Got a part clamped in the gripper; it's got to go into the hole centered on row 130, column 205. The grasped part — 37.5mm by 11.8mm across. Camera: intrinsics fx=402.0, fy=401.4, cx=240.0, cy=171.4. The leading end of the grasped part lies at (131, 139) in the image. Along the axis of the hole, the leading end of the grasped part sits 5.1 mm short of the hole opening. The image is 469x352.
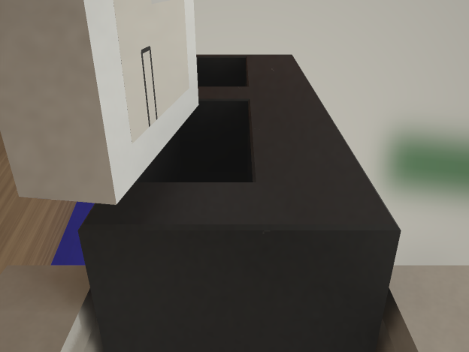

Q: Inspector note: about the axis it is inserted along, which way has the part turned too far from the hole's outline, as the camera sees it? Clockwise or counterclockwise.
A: clockwise
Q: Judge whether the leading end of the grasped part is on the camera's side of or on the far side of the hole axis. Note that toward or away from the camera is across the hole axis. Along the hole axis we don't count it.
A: camera's side
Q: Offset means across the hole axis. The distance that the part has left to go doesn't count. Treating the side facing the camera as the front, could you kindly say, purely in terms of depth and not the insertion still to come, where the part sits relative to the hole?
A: In front of it
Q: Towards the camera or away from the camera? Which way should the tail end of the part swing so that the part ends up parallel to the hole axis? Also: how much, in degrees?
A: 0 degrees
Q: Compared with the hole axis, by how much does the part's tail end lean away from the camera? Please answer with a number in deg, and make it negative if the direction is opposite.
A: 0
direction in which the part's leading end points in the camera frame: [0.00, 0.89, 0.45]
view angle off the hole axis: 69 degrees
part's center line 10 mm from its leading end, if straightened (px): (123, 74)
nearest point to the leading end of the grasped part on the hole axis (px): (204, 105)
